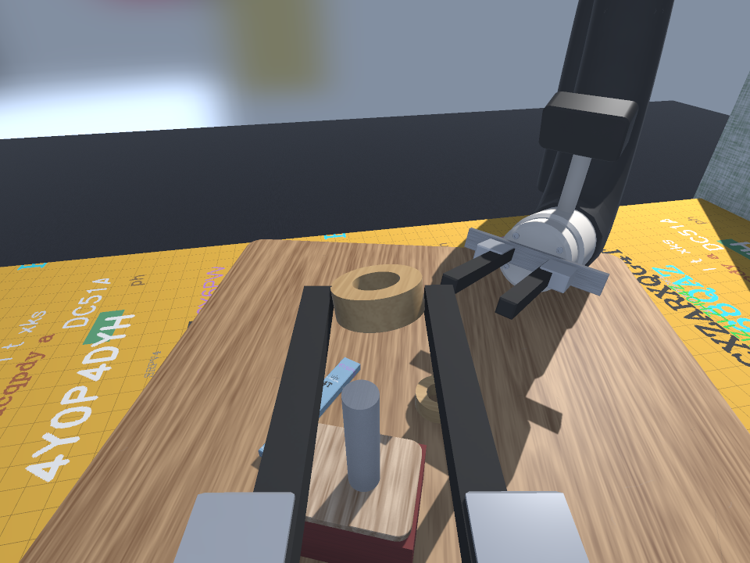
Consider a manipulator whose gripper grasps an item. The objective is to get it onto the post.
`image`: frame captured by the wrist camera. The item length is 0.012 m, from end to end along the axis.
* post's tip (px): [360, 394]
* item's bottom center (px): [380, 311]
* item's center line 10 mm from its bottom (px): [376, 286]
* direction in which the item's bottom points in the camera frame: [0.13, 0.92, 0.37]
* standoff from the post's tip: 45.0 mm
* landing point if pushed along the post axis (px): [380, 393]
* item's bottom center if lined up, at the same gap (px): [356, 311]

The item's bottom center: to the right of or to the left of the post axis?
right

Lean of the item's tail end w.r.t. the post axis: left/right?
left

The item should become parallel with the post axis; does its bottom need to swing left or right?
left

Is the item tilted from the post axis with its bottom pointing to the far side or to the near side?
near side

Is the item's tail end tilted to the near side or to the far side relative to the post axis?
far side
